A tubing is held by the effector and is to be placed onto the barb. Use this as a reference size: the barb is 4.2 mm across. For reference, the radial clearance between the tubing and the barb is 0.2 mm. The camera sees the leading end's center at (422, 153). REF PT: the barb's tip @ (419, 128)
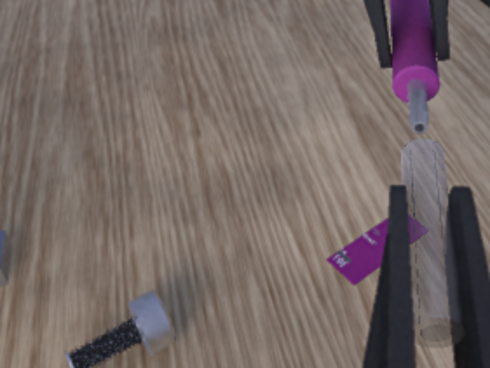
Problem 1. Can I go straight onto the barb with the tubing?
Yes. It's lined up and straight, so push it straight on.
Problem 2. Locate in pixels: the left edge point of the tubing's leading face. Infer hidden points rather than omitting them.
(401, 155)
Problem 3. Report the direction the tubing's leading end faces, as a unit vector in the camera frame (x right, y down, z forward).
[0.00, -0.62, 0.78]
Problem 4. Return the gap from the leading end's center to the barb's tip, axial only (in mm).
7.1
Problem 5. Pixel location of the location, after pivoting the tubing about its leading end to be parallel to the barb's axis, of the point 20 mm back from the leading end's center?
(429, 238)
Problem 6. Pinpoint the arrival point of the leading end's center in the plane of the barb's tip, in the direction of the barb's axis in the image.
(420, 128)
